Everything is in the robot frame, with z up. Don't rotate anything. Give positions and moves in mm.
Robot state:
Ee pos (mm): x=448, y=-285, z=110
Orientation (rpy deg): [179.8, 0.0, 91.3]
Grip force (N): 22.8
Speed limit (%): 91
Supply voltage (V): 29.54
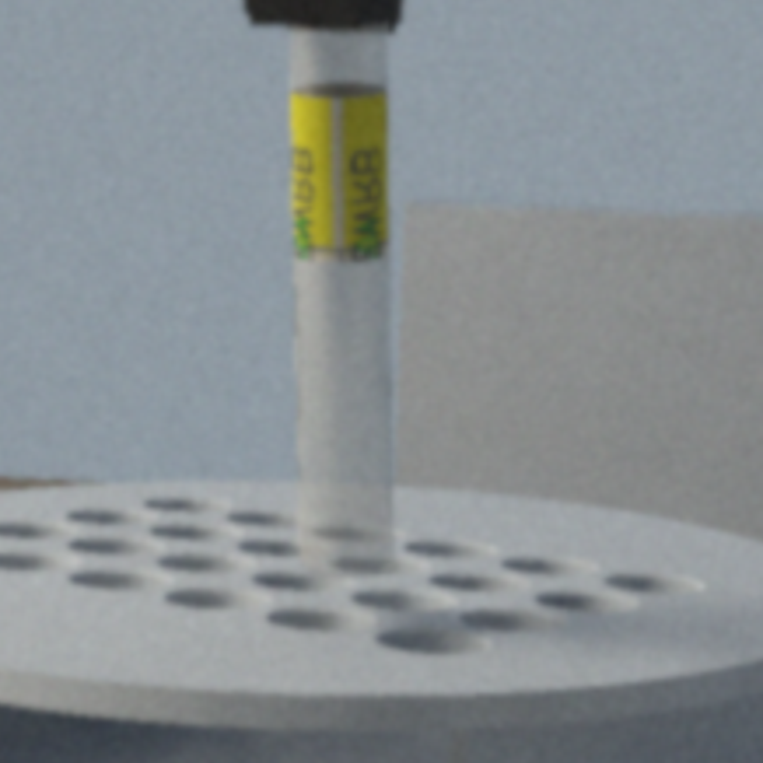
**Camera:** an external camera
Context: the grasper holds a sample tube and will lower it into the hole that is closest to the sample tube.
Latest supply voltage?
29.54 V
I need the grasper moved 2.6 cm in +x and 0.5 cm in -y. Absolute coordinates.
x=474, y=-290, z=110
